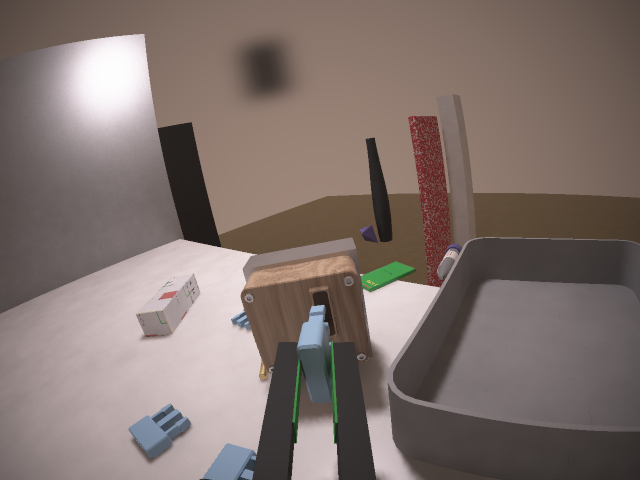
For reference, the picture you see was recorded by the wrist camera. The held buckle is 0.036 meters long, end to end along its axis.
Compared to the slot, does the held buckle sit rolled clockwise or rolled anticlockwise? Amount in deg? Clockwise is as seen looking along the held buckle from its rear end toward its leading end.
1° clockwise
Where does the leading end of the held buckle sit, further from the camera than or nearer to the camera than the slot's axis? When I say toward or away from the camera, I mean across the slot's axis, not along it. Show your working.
Leading end at (322, 327), slot at (324, 314)
Gap along the axis ≈ 18.2 mm
Pushed straight in, it lands at (322, 308)
Its miss has a component of 6.1 px nearer to the camera
Scale that way ≈ 1.63 px/mm
Offset = 6.1 / 1.63 = 3.7 mm
=> Nearer
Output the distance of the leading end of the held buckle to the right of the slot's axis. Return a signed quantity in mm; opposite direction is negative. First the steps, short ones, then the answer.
Leading end at (322, 327), slot at (324, 314)
Gap along the axis ≈ 18.2 mm
Pushed straight in, it lands at (322, 308)
Its miss has a component of 1.8 px to the left
Scale that way ≈ 1.89 px/mm
Offset = 1.8 / 1.89 = 1.0 mm
=> -1.0
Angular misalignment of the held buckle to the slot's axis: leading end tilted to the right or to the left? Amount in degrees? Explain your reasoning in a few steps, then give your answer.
Leading end at (322, 327)
30 mm back along its center line: (317, 367)
If it were straight, that would be at (322, 367)
The difference has a component of 5.7 px to the left
At about 2.55 px/mm, that's 5.7 / 2.55 = 2.2 mm
Its rear end leans asin(2.2 / 30) = 4° that way, so its leading end points to the right
=> 4° right
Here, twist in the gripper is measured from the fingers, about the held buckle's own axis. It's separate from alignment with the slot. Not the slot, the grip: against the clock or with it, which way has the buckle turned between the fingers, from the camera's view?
against
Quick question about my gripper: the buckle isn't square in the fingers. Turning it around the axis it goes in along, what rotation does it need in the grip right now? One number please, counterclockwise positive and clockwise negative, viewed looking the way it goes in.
-10°
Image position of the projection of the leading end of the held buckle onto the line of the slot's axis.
(324, 333)
